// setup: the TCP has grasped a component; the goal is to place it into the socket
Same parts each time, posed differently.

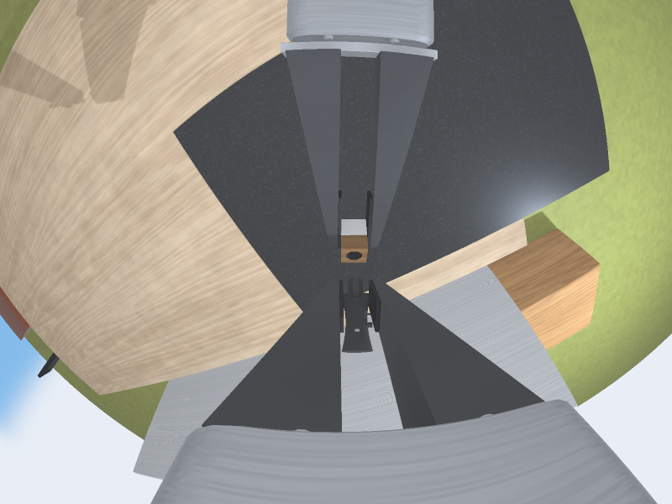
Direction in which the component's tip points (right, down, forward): [0.00, -0.84, 0.55]

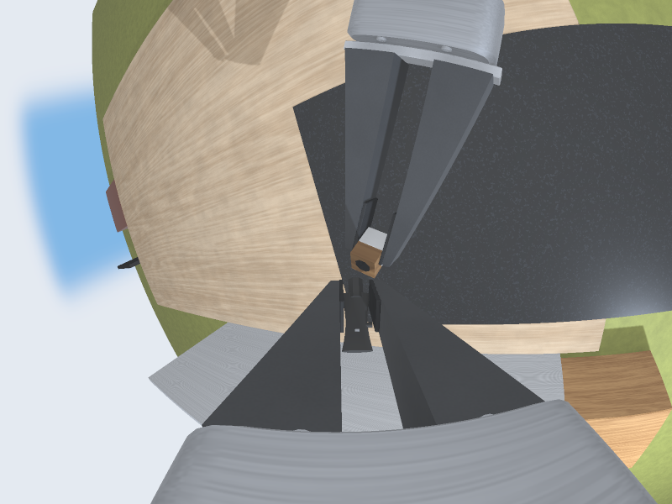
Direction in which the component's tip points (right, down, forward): [0.00, -0.84, 0.55]

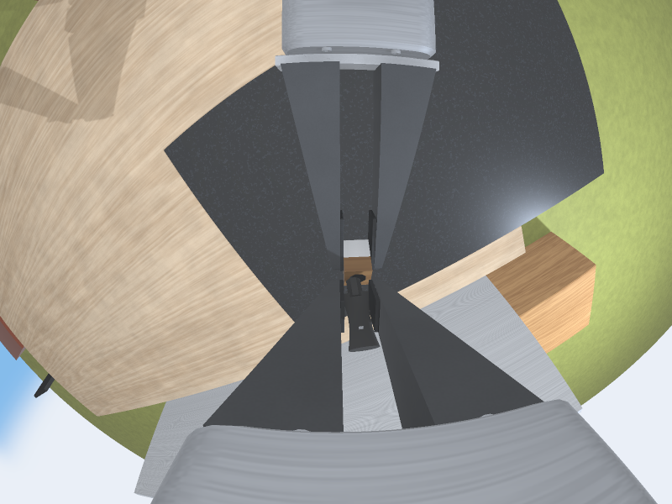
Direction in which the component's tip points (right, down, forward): [-0.10, -0.77, 0.63]

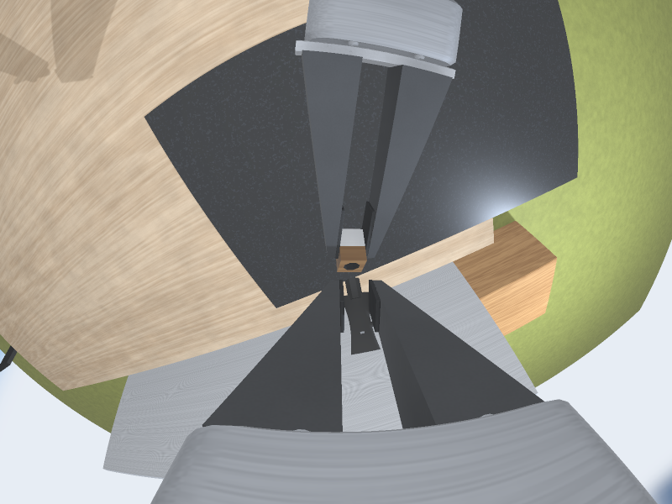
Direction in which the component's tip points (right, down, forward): [-0.17, -0.91, 0.39]

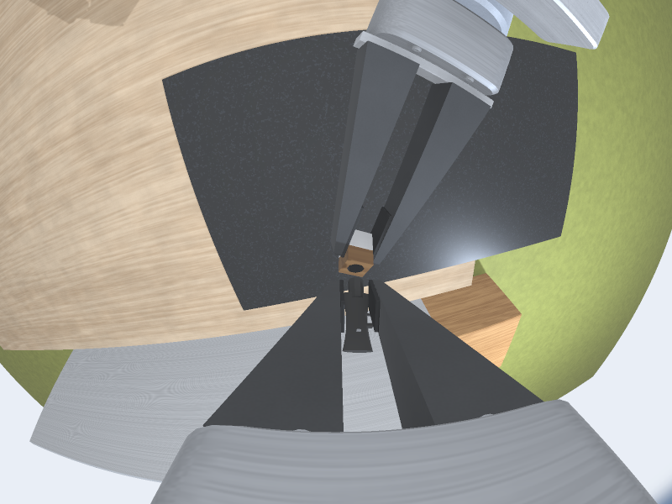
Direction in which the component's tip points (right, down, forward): [0.00, -0.84, 0.55]
